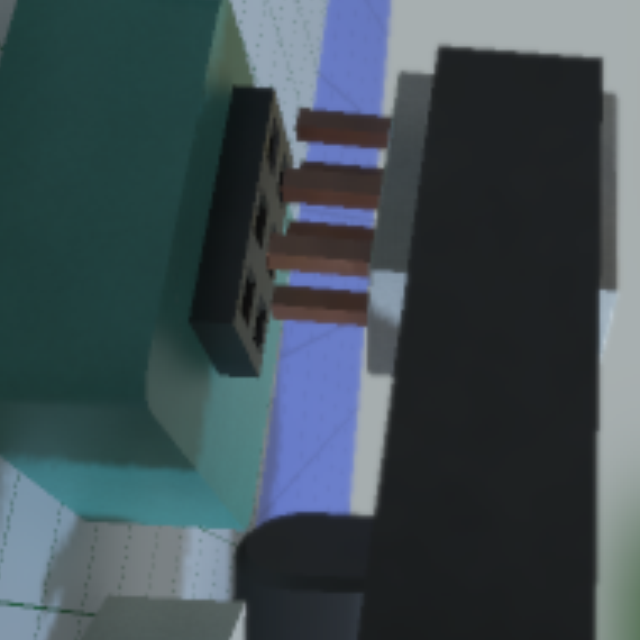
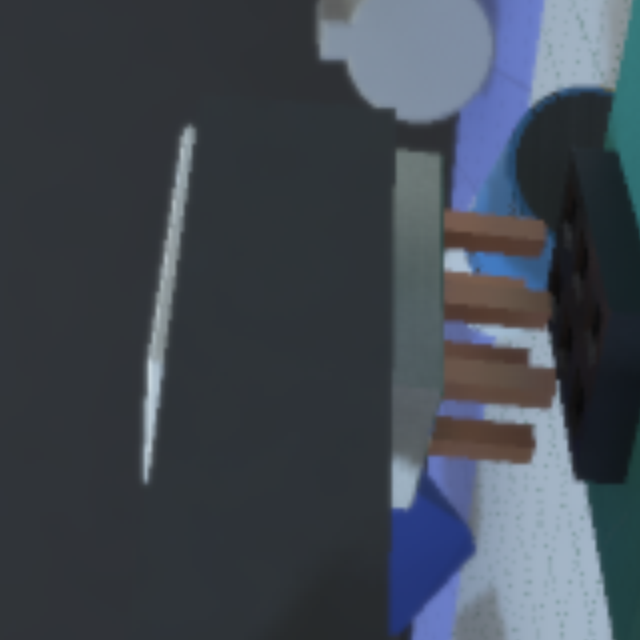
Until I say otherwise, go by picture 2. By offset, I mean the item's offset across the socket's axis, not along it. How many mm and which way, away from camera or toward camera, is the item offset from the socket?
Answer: 3.3 mm away from the camera.
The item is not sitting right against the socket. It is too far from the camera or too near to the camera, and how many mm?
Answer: Too far from the camera, by 3.3 mm.
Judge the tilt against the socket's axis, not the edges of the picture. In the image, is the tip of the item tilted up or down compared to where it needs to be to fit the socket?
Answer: down
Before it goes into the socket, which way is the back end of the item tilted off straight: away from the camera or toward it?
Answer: The back end is tilted 1.7° toward the camera.
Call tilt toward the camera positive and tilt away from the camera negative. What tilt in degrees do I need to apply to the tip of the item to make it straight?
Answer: +1.7°
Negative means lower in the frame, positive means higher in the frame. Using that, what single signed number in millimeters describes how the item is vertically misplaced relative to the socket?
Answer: -3.1 mm
